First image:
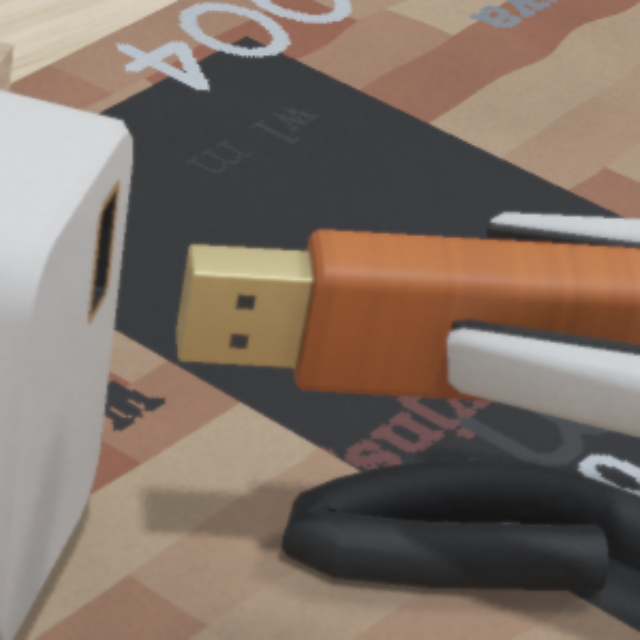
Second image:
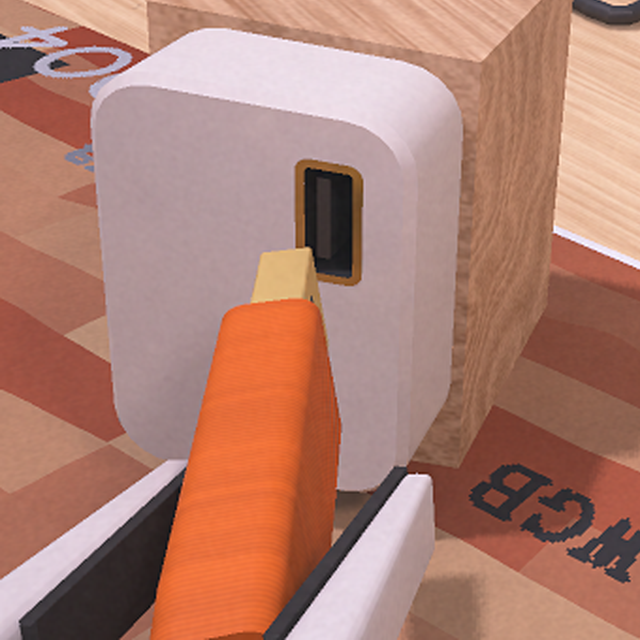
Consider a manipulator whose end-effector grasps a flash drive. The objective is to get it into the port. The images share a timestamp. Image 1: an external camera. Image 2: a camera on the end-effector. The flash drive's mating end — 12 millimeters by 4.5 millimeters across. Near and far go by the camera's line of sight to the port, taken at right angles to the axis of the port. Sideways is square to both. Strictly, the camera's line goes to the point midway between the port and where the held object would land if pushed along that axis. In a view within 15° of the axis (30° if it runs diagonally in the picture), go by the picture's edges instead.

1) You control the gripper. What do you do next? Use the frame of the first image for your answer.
Tilt the flash drive's rear end 11° down in the image and 17° closer to the camera, pivoting on its leading end. Roll it 8° clockwise, as seen from its rear end. Move the flash drive 2.9 mm up in the image and 2.7 mm closer to the camera. Then push it straight in.
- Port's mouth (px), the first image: (103, 252)
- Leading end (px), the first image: (183, 303)
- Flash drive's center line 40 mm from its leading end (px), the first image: (583, 326)
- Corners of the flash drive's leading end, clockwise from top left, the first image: (189, 243), (192, 273), (178, 362), (175, 331)
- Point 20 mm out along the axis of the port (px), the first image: (297, 303)
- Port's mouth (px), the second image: (328, 223)
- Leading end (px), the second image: (295, 300)
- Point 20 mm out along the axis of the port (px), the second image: (228, 329)
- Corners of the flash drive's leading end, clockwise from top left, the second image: (260, 251), (311, 245), (329, 345), (280, 352)
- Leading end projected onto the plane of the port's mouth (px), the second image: (334, 256)
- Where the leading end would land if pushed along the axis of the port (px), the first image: (101, 281)
